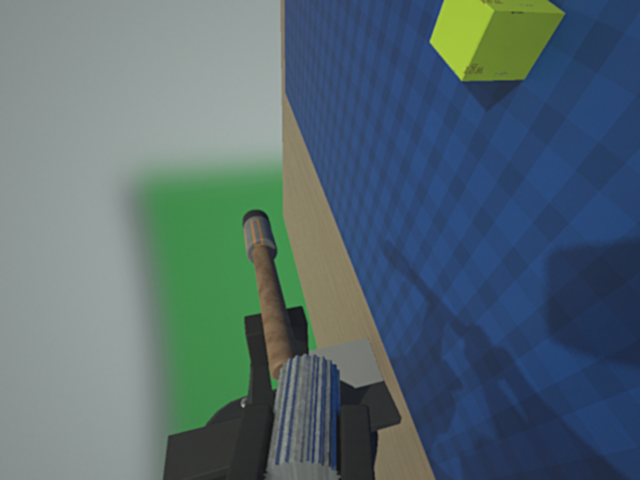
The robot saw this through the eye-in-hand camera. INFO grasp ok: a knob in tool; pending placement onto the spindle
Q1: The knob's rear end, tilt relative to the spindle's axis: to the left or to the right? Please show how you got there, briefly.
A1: Leading end at x=310, y=373
20 mm back along its center line: x=303, y=457
If it were straight, that would be at x=331, y=450
The difference has a component of 28.8 px to the left
At about 4.97 px/mm, that's 28.8 / 4.97 = 5.8 mm
Its rear end leans asin(5.8 / 20) = 17° that way, so its leading end points to the right
So: Left
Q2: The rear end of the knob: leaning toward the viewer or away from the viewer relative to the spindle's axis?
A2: Away
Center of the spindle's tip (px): x=286, y=371
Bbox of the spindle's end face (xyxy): [273, 361, 299, 381]
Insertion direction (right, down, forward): [-0.27, -0.47, 0.84]
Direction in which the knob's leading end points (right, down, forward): [0.01, -0.55, 0.83]
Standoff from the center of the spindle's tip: 2.9 mm
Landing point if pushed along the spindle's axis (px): x=307, y=364
